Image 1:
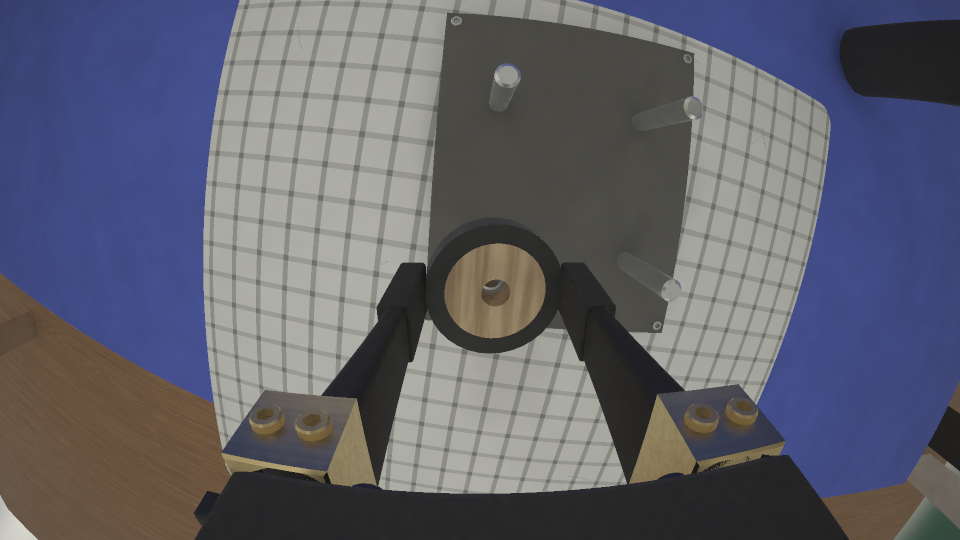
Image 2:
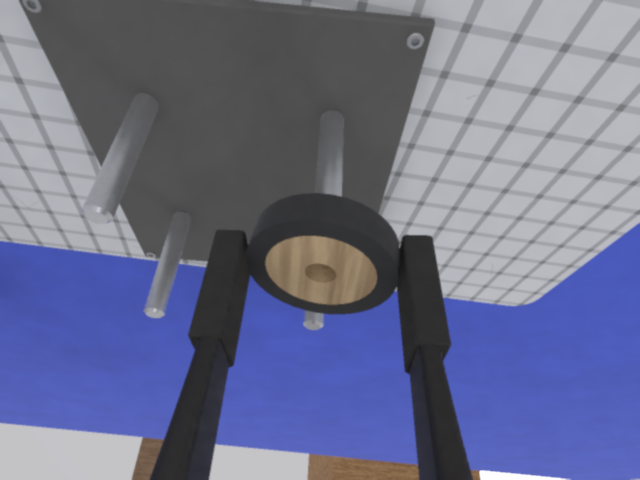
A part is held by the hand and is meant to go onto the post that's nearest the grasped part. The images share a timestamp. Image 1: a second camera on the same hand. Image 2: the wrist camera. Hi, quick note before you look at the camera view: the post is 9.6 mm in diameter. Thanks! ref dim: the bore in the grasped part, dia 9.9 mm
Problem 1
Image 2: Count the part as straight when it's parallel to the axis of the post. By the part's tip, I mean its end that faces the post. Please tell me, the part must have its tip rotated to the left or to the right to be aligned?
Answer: To the left.

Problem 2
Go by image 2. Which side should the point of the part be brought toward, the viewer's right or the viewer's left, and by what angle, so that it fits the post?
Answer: The viewer's left, 6°

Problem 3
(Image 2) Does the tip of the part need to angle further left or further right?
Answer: Further left

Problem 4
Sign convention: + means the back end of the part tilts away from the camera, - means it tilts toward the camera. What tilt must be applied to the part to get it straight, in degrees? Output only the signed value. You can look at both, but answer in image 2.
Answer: +6
